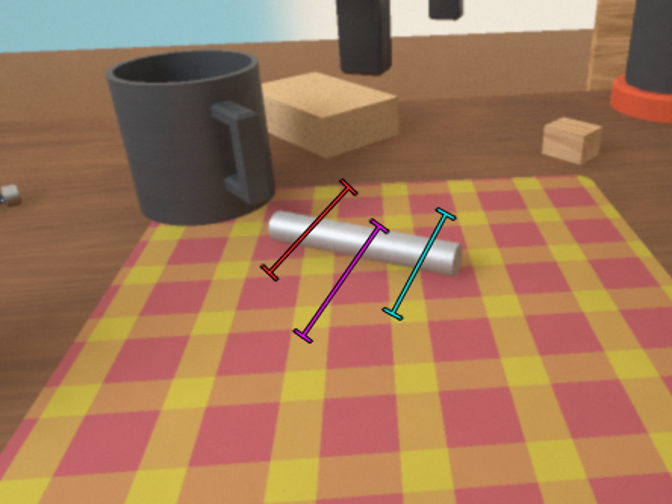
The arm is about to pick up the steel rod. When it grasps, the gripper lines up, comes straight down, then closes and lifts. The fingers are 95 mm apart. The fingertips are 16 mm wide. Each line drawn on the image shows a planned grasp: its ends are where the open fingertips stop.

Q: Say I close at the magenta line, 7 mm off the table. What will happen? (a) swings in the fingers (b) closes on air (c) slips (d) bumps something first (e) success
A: e
